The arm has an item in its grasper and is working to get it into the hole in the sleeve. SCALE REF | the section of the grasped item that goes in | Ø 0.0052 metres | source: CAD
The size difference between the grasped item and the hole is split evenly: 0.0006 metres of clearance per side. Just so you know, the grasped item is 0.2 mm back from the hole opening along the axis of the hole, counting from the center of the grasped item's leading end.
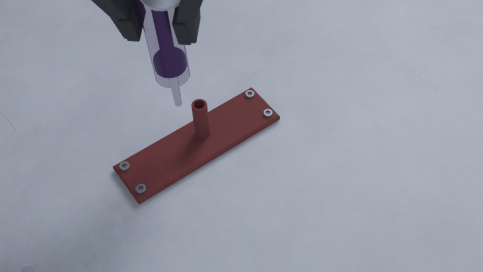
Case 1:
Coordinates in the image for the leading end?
x=178, y=103
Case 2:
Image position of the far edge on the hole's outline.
x=198, y=100
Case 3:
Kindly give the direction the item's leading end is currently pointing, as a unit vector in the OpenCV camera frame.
[0.04, 0.58, 0.81]
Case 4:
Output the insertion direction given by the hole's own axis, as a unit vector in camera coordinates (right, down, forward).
[0.01, 0.58, 0.81]
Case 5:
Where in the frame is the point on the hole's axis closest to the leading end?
x=199, y=104
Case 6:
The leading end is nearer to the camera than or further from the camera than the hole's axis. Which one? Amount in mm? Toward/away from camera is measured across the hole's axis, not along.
Further, 2.4 mm
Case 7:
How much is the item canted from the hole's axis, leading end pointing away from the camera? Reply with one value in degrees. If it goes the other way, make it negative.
-0.5
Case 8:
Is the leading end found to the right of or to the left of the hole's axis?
Left
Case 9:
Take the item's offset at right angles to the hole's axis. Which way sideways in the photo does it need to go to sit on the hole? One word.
right
